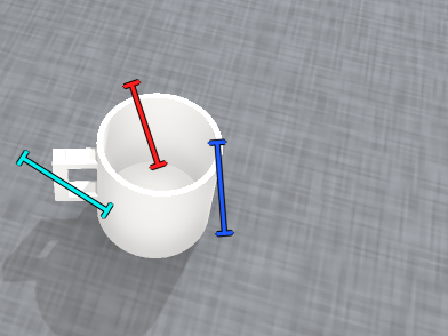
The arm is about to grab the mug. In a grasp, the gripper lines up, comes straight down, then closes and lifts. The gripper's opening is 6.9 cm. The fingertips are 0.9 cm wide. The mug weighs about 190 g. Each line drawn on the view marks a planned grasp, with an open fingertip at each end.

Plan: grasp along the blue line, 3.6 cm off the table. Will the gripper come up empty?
Yes
